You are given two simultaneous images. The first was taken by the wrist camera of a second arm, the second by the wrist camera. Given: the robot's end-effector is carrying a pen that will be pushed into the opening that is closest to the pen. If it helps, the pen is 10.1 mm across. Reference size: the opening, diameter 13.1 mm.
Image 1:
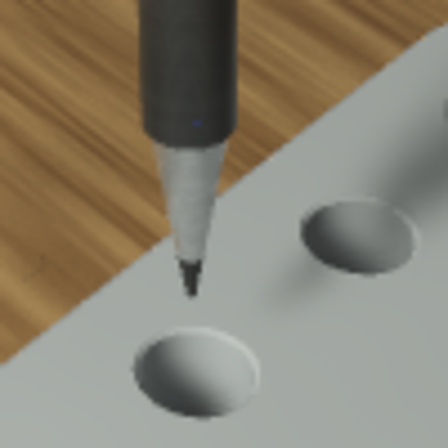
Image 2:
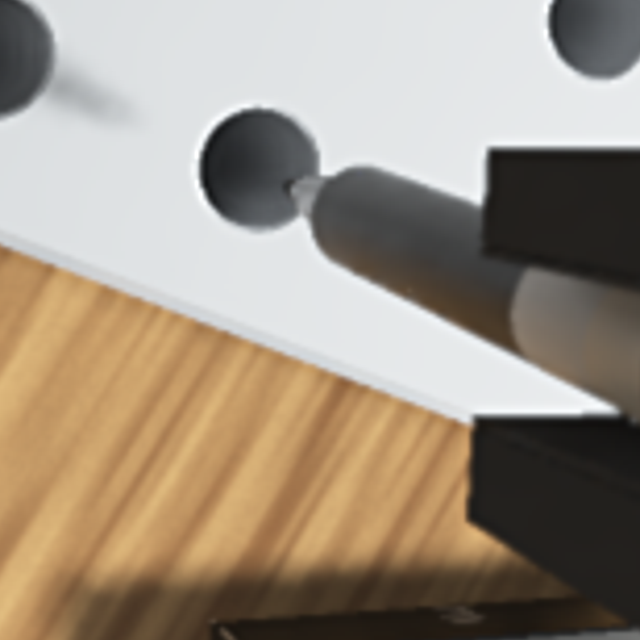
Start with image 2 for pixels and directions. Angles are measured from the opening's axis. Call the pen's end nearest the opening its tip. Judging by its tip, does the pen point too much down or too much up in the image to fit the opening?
up

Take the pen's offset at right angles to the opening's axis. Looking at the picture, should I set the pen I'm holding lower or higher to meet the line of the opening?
higher
